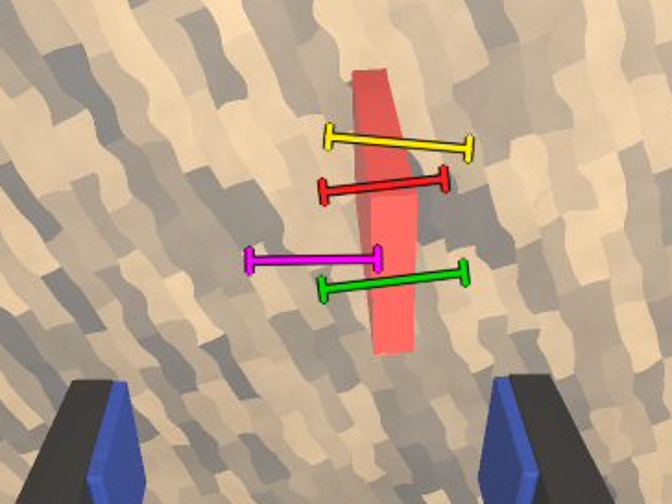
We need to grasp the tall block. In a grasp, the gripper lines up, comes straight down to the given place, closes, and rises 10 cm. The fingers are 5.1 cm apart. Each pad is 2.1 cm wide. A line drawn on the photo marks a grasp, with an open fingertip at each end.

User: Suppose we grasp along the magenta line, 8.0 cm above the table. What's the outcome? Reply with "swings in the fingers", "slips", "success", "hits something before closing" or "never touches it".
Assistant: hits something before closing
